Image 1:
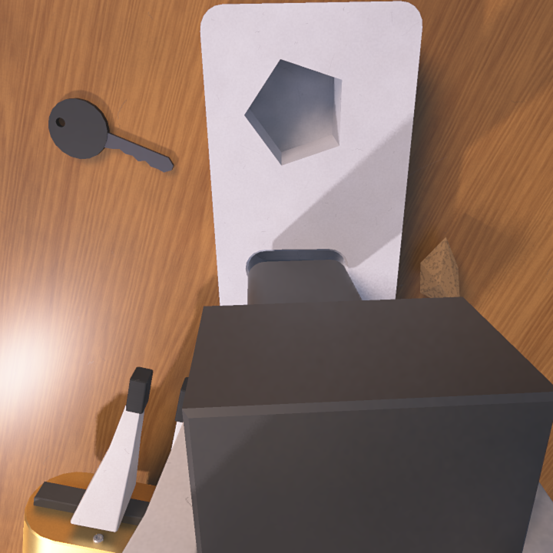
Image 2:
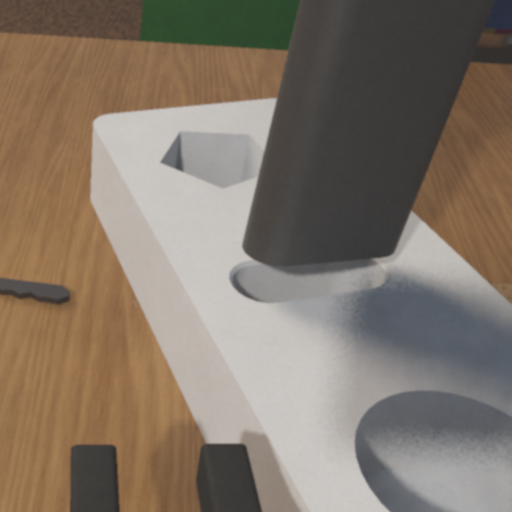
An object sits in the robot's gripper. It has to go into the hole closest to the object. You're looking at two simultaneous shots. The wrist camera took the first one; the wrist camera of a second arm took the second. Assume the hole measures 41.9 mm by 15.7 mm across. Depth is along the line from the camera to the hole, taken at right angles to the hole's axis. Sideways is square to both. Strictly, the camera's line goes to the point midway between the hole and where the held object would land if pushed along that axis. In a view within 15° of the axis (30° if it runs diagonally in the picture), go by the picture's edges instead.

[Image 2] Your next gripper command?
Swing the object's rear end 5° closer to the camera, pivoting on its tip. Then push it straight in.
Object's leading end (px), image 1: [297, 277]
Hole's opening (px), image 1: [296, 268]
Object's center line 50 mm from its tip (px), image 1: [312, 335]
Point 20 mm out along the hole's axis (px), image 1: [298, 289]
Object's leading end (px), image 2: [319, 246]
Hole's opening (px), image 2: [310, 273]
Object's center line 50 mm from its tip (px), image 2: [385, 38]
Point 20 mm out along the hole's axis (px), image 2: [330, 208]
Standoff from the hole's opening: 9 mm
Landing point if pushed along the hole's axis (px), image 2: [310, 274]
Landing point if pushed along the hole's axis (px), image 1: [296, 268]

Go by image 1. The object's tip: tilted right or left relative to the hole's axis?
Left

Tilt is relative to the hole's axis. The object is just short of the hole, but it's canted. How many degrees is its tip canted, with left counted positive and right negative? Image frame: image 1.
+4°

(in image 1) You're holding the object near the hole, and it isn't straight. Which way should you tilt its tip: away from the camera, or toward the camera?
toward
